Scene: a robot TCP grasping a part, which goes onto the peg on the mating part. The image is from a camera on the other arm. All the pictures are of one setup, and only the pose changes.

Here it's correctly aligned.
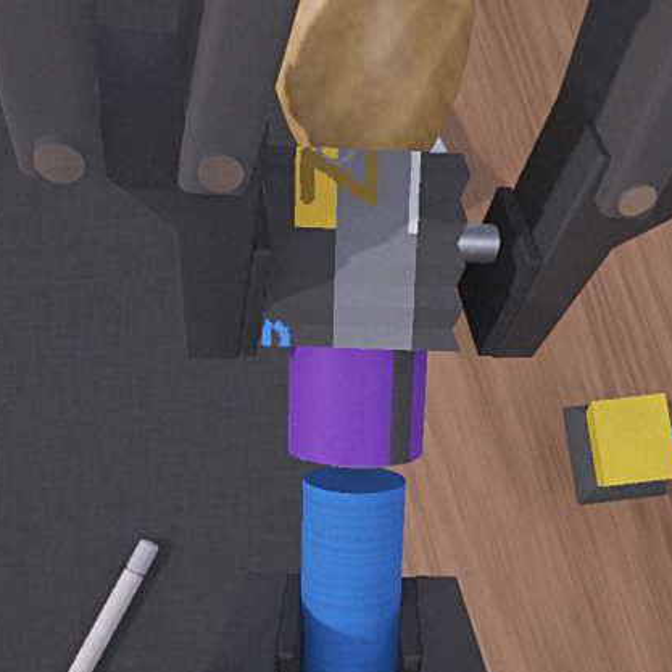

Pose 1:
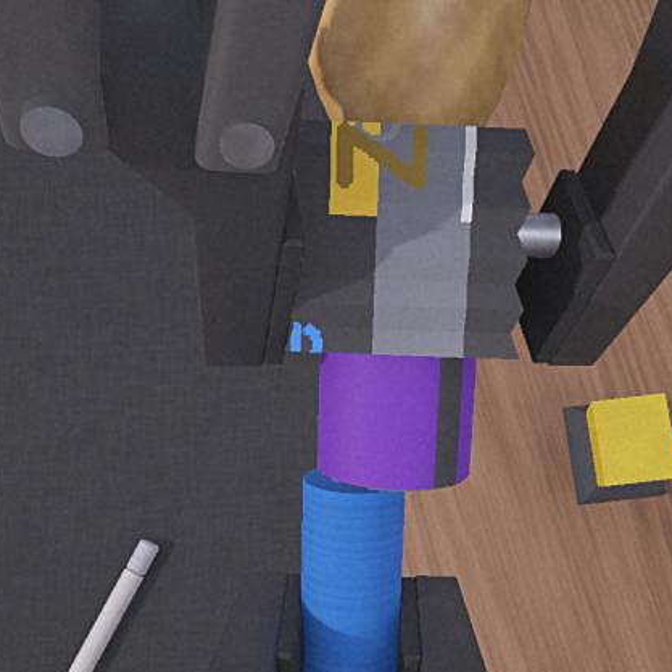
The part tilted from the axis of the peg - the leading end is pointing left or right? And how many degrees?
0 degrees
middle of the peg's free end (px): (354, 478)
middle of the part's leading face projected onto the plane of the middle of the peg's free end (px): (391, 508)

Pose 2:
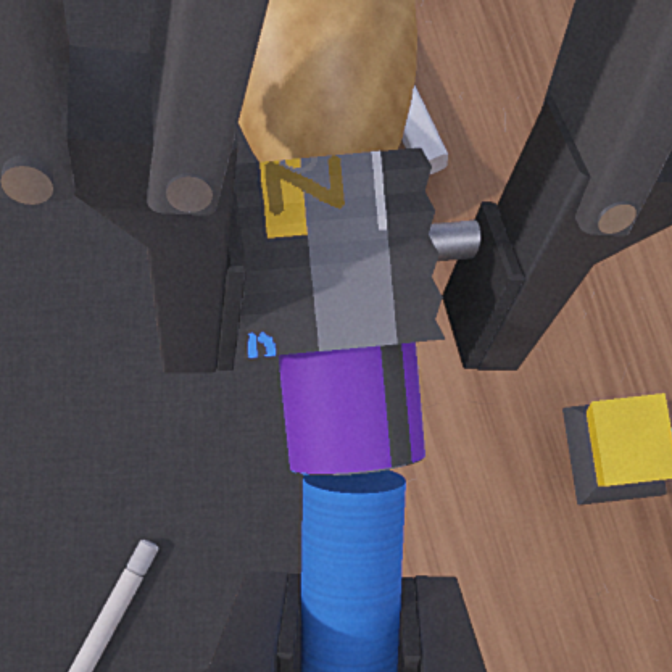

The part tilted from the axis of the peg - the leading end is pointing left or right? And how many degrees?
7 degrees right
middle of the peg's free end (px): (354, 478)
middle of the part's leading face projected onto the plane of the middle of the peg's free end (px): (357, 481)

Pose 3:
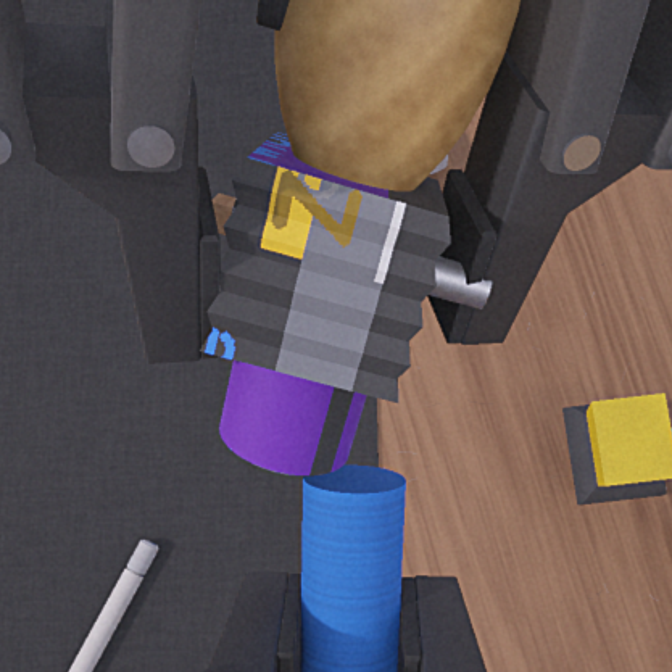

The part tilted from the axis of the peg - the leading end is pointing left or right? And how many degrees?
13 degrees left
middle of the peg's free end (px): (354, 478)
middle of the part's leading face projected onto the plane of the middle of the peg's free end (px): (284, 470)

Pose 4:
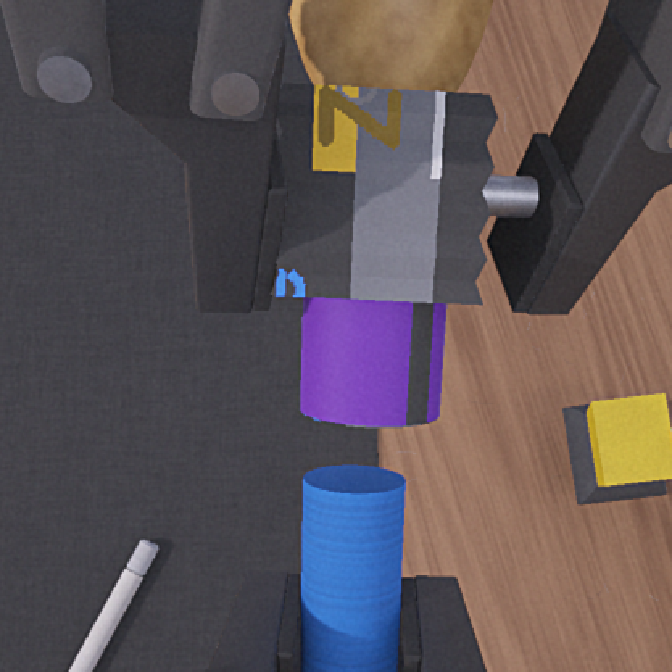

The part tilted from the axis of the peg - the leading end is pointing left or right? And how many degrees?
1 degree left
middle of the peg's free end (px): (354, 478)
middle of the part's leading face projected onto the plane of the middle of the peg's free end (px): (367, 484)

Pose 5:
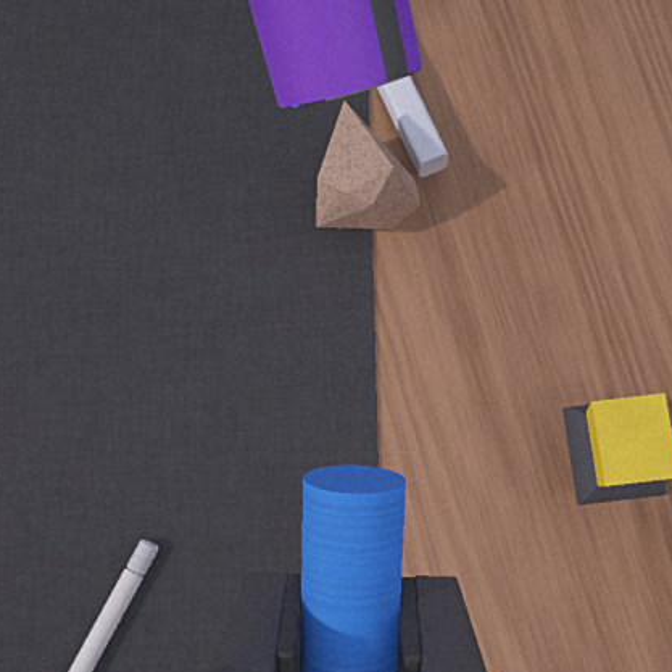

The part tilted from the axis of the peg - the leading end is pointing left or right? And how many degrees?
16 degrees right
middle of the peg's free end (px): (354, 478)
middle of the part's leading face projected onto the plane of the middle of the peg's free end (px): (339, 478)

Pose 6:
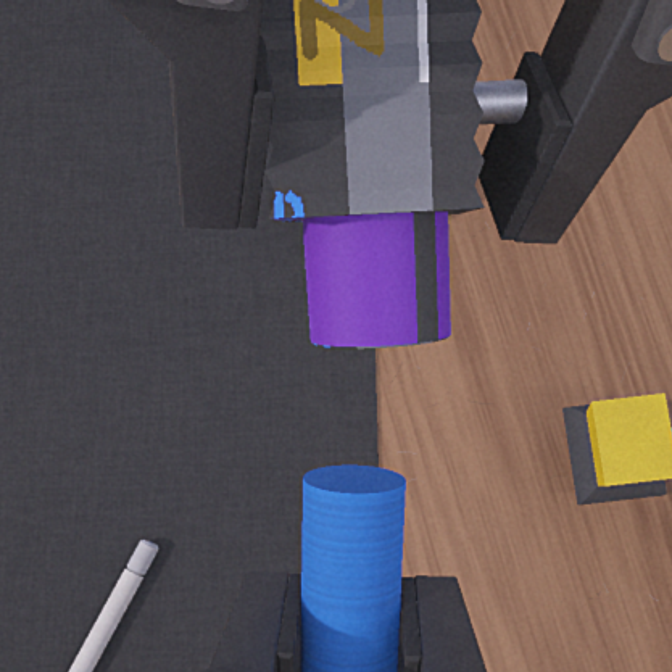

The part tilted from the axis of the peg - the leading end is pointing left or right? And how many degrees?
5 degrees right
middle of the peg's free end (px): (354, 478)
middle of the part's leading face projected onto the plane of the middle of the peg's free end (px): (375, 481)

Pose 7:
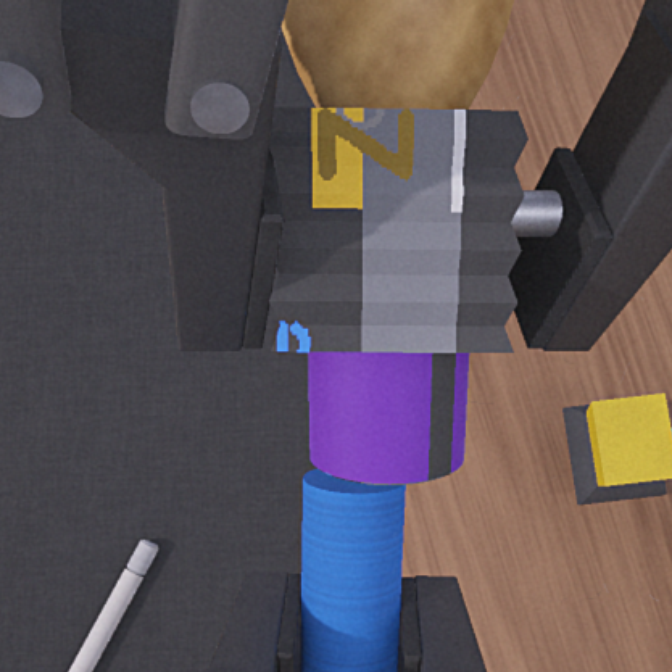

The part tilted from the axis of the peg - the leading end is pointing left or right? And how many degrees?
1 degree right
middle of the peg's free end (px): (354, 478)
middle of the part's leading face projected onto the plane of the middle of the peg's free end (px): (384, 510)
